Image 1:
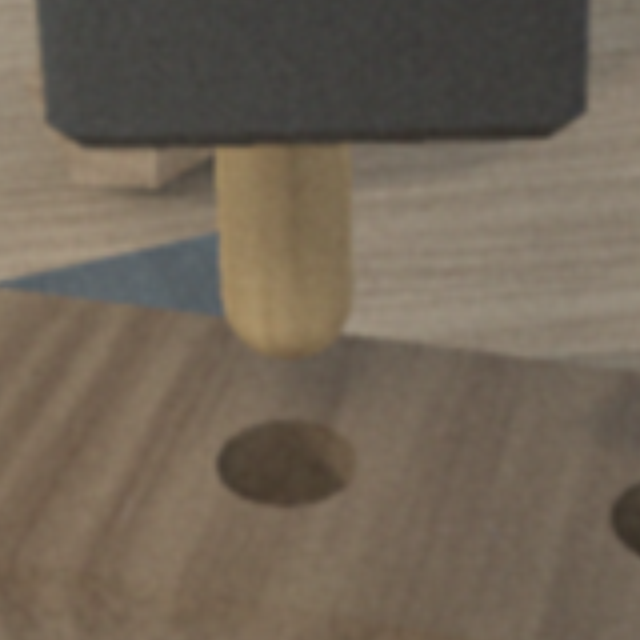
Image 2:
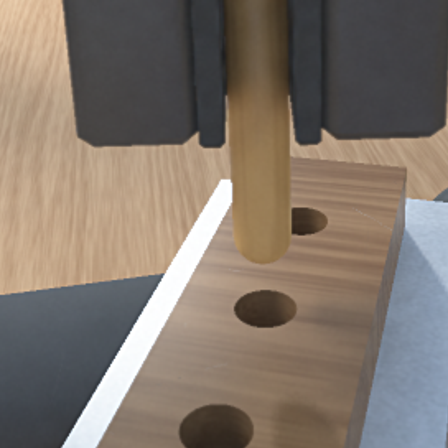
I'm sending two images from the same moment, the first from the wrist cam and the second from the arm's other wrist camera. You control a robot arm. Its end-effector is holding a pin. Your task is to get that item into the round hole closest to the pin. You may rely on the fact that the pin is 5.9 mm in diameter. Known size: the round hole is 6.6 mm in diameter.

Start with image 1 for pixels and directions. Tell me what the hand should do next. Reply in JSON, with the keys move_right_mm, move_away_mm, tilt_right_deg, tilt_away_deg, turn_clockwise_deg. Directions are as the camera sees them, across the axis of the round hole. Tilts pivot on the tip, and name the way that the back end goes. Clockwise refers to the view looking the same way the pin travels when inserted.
{"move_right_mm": -0.3, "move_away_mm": 0.1, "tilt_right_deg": 0, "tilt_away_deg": 0, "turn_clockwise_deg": 0}
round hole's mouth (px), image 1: [286, 462]
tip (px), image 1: [290, 347]
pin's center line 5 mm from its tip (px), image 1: [286, 251]
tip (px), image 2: [263, 259]
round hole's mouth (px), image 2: [265, 308]
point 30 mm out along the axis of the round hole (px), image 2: [257, 38]
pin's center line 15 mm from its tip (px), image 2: [259, 125]
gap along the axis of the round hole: 6 mm
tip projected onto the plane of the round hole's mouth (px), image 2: [264, 310]
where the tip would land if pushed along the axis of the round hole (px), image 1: [294, 463]
